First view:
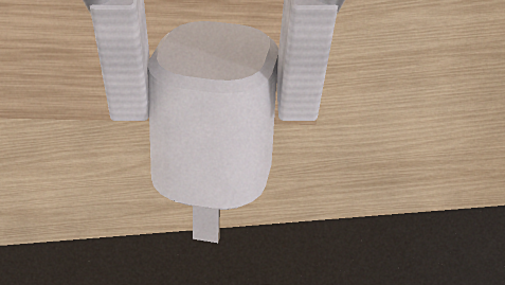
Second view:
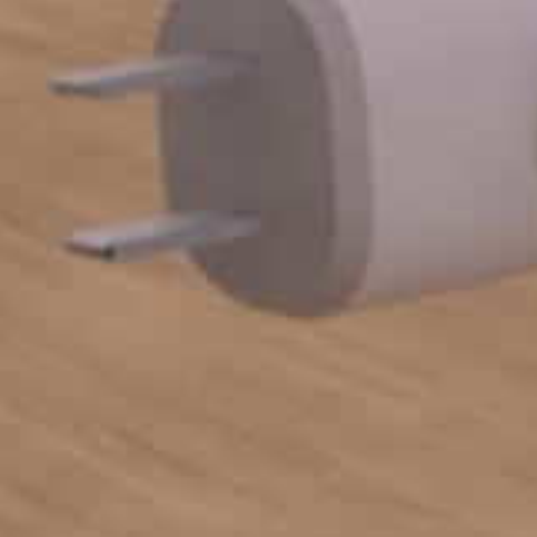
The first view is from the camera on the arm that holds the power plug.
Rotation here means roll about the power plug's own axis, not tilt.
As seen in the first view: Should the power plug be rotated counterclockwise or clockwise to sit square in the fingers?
Counterclockwise
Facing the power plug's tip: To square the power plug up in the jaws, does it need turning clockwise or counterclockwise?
Clockwise
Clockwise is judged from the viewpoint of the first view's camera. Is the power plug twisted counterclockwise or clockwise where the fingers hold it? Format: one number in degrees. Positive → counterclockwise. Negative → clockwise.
-13
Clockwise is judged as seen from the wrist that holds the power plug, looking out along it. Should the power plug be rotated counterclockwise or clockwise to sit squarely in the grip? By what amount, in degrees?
13° counterclockwise
